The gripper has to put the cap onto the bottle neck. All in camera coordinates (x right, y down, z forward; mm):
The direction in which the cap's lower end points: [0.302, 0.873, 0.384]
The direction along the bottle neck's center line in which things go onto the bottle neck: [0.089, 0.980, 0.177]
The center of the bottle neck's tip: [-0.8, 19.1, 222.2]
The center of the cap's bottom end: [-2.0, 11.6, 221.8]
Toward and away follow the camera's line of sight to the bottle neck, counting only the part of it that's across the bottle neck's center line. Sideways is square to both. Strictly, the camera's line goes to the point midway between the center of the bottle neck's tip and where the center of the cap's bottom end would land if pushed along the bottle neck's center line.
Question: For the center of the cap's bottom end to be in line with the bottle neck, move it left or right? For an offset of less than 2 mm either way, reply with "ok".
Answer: ok

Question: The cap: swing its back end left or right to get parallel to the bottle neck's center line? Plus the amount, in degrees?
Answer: 13.0 degrees right

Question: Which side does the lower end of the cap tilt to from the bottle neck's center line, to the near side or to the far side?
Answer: far side

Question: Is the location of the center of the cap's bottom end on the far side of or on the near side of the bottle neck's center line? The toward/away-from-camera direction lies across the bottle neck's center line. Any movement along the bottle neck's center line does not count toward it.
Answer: far side
